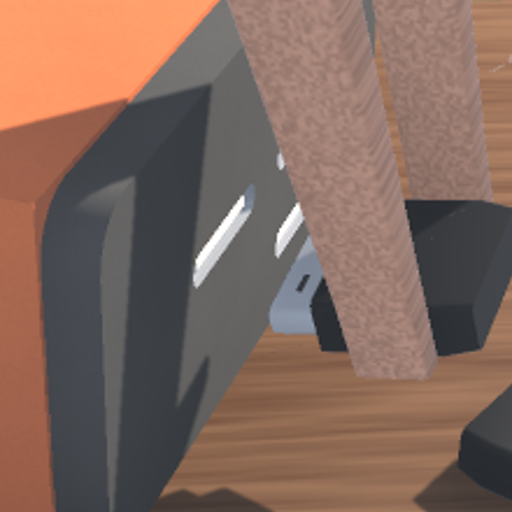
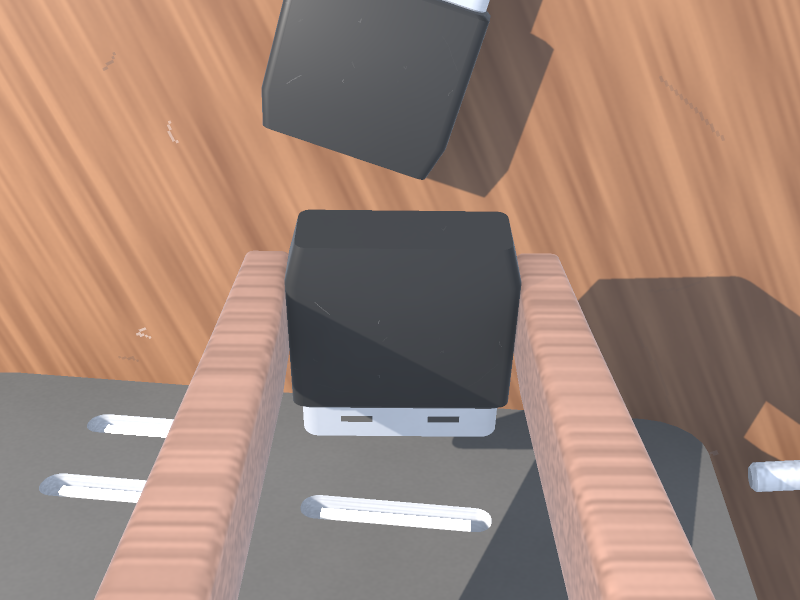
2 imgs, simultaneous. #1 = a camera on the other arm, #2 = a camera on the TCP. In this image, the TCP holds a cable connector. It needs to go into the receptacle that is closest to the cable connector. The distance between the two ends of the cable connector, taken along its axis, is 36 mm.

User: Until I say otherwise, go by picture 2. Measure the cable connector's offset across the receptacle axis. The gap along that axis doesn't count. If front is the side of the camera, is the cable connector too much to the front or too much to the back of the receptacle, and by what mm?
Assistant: Too much to the back, 4.7 mm.
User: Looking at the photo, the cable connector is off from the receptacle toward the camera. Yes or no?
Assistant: No
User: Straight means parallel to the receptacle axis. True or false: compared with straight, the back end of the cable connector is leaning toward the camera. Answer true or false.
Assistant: true
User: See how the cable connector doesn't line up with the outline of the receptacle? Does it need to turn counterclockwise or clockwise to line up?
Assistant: clockwise
